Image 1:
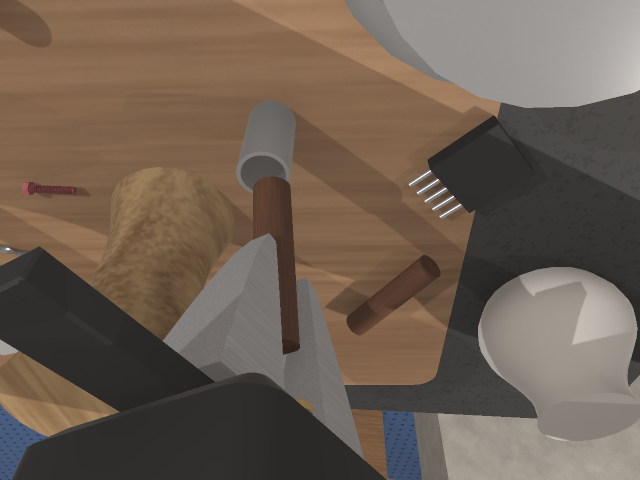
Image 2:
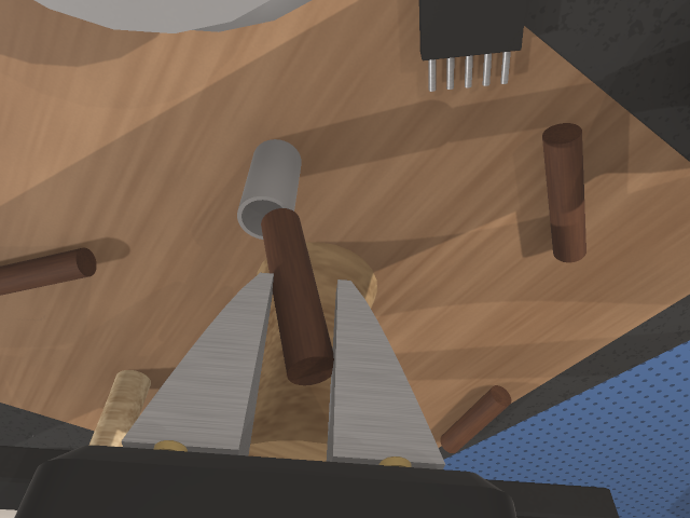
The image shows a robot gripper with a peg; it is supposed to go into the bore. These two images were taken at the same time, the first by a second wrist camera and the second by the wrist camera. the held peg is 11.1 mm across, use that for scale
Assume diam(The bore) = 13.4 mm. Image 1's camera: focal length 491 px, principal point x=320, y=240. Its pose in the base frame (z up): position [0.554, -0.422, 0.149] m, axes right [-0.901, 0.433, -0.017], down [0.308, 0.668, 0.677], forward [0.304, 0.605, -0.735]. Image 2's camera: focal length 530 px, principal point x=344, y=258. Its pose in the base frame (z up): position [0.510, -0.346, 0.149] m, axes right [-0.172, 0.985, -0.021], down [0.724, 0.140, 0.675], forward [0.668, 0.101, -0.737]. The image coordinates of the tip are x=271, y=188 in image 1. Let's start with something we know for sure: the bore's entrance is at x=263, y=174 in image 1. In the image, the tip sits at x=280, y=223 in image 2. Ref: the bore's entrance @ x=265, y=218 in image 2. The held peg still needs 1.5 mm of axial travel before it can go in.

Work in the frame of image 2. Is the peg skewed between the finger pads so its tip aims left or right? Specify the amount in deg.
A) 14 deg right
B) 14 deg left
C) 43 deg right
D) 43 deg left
B
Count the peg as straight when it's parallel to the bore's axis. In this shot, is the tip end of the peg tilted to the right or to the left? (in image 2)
It's tilted to the left.
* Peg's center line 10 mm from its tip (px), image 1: x=272, y=215
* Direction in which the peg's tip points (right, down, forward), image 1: [-0.08, -0.83, 0.56]
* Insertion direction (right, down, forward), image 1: [0.02, -0.68, 0.74]
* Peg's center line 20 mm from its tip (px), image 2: x=291, y=274
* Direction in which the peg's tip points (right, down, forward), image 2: [-0.22, -0.70, 0.68]
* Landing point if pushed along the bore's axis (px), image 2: x=281, y=220
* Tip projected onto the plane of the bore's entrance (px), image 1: x=272, y=185
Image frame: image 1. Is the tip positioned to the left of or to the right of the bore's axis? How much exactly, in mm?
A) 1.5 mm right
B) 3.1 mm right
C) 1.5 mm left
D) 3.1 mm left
B
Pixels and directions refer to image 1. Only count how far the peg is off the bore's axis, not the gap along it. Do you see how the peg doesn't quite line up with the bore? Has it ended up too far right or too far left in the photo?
It's ended up too far right.
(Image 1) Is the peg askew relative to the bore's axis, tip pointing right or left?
Left
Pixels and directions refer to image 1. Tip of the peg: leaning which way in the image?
Left
